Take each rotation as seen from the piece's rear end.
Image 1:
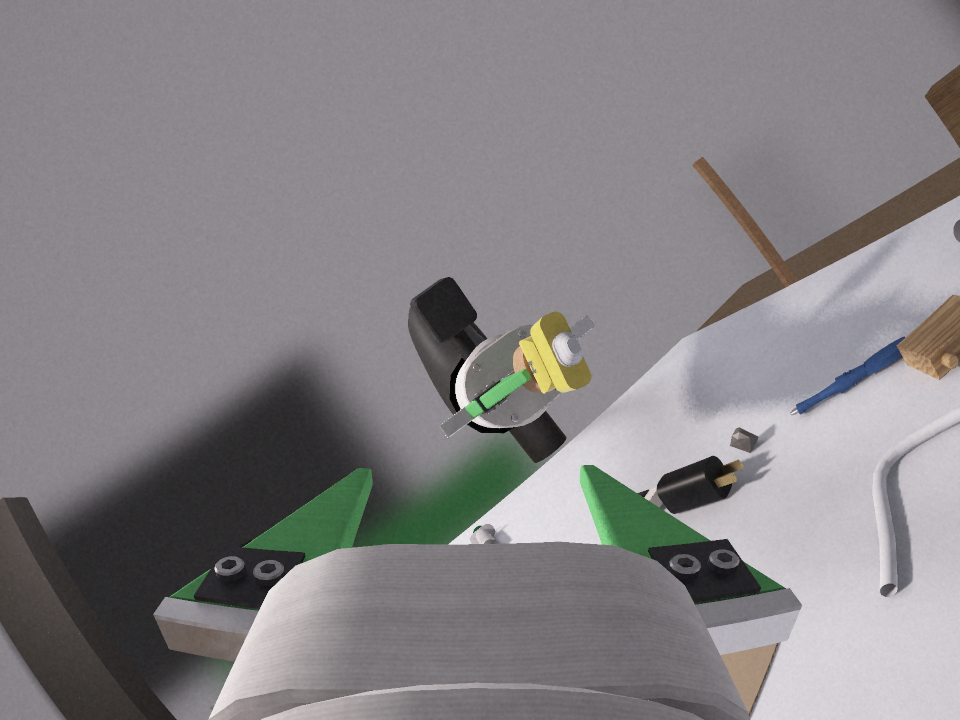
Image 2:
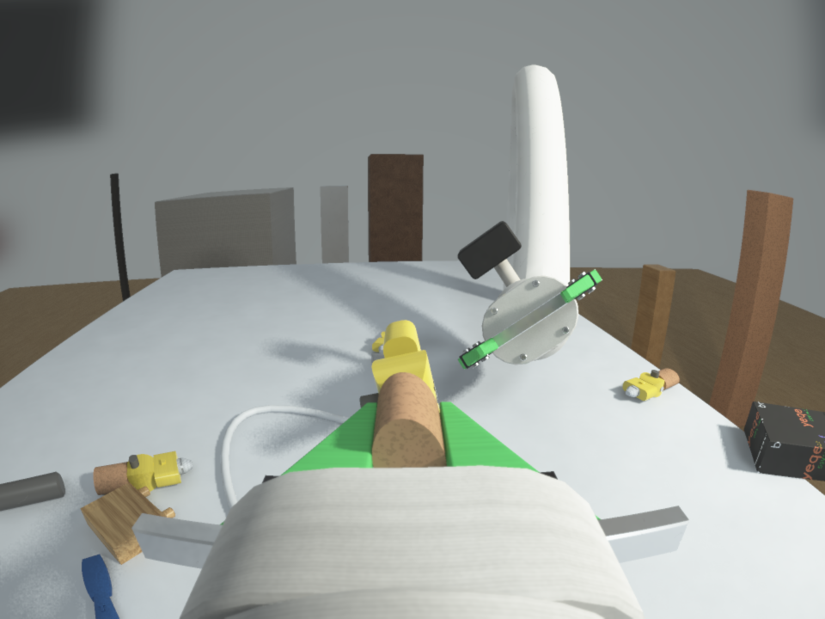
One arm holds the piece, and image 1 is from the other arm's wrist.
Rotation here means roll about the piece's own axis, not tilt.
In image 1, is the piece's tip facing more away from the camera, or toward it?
Toward

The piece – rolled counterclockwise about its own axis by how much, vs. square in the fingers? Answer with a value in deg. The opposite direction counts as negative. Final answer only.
12
